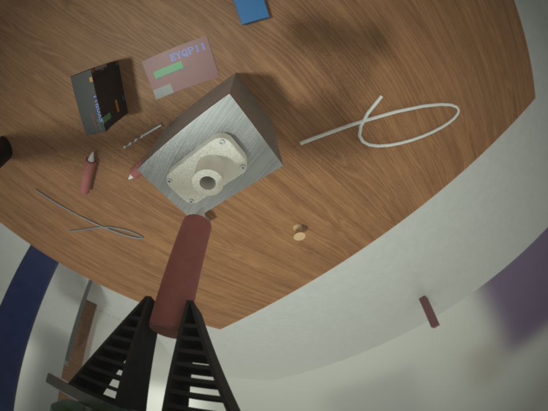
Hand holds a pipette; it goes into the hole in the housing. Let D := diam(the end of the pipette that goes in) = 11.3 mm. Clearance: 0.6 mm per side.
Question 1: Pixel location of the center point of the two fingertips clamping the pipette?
[173, 305]
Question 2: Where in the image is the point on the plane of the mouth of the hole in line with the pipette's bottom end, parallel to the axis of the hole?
[207, 183]
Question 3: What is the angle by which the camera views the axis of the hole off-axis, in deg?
36°
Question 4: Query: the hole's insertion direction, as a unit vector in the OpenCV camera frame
[-0.10, -0.64, 0.76]
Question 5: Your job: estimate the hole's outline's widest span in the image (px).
16 px
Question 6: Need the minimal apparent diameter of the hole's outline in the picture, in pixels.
13 px
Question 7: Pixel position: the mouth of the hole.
[207, 183]
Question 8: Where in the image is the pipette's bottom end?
[202, 208]
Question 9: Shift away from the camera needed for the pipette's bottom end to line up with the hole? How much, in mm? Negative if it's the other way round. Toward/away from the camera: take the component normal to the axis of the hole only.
0
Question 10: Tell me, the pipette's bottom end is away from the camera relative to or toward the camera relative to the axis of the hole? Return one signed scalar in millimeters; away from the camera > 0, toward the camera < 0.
0
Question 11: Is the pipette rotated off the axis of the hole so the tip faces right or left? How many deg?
Right, 5°
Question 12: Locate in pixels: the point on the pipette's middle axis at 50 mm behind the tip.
[183, 270]
